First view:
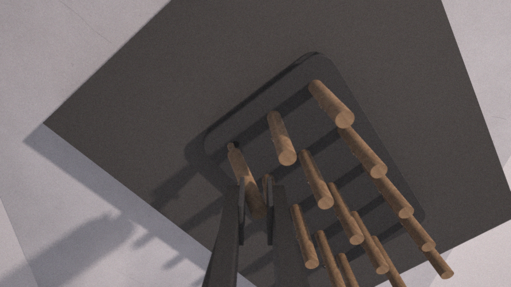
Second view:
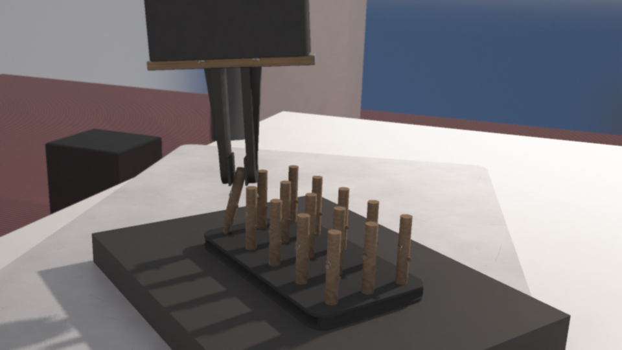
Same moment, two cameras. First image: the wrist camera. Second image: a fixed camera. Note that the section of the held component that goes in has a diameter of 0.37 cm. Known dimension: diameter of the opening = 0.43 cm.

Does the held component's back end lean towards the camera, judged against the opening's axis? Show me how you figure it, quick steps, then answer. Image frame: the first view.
Tip at (230, 145)
30 mm back along its center line: (246, 181)
If it were straight, that would be at (230, 177)
The difference has a component of 5.9 px away from the camera
At about 1.83 px/mm, that's 5.9 / 1.83 = 3.2 mm
Its back end leans asin(3.2 / 30) = 6° that way, so its tip points towards the camera
=> No

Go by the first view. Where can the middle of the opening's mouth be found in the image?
(235, 144)

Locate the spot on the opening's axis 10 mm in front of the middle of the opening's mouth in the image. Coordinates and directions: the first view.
(235, 153)

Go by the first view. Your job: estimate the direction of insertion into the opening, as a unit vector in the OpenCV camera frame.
[-0.08, -0.48, 0.88]

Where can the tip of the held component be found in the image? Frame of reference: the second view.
(225, 232)

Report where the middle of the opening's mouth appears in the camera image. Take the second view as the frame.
(229, 233)

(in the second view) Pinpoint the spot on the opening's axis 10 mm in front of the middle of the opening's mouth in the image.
(229, 219)

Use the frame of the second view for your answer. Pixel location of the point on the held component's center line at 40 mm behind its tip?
(238, 181)

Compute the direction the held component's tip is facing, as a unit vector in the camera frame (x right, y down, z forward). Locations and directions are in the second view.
[-0.27, 0.88, 0.39]

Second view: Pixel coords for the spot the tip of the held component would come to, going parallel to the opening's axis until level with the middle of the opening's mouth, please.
(225, 233)

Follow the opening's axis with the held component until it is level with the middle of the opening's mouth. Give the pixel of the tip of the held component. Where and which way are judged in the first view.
(230, 144)

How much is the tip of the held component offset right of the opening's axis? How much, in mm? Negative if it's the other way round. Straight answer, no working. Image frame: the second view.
-2.7

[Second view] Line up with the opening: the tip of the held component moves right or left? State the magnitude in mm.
Right, 2.7 mm
